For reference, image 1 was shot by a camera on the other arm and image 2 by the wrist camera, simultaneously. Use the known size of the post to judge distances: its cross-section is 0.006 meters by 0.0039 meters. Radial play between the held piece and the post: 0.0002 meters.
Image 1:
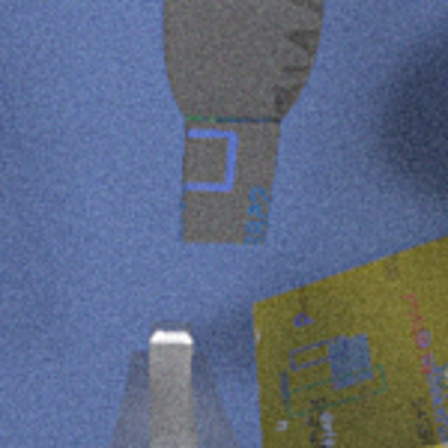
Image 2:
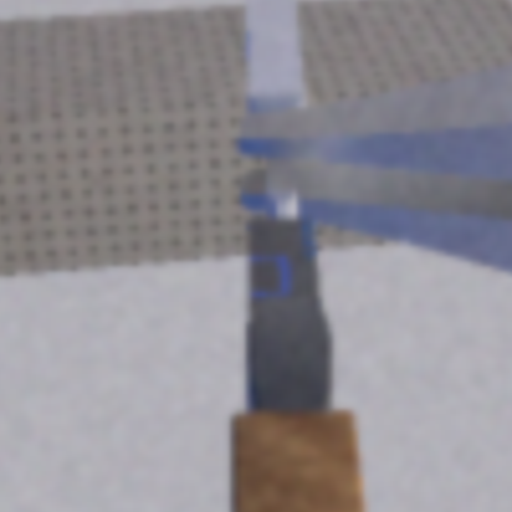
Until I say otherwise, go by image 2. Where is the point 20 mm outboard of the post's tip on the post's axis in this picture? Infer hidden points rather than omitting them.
(287, 297)
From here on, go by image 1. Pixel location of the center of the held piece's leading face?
(222, 223)
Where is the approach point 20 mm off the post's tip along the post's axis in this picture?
(174, 219)
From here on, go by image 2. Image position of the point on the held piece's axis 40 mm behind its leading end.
(292, 463)
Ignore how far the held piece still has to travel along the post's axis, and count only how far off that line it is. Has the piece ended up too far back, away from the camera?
No
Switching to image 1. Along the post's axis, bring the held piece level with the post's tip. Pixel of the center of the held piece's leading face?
(213, 323)
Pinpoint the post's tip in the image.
(171, 327)
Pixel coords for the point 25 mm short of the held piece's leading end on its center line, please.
(237, 44)
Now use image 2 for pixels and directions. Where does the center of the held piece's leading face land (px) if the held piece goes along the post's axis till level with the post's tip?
(276, 175)
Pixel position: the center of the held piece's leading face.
(280, 252)
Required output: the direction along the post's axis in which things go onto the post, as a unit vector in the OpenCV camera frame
[-0.04, -0.66, 0.75]
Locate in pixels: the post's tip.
(282, 214)
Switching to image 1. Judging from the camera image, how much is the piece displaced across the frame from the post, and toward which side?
5.9 mm toward the right
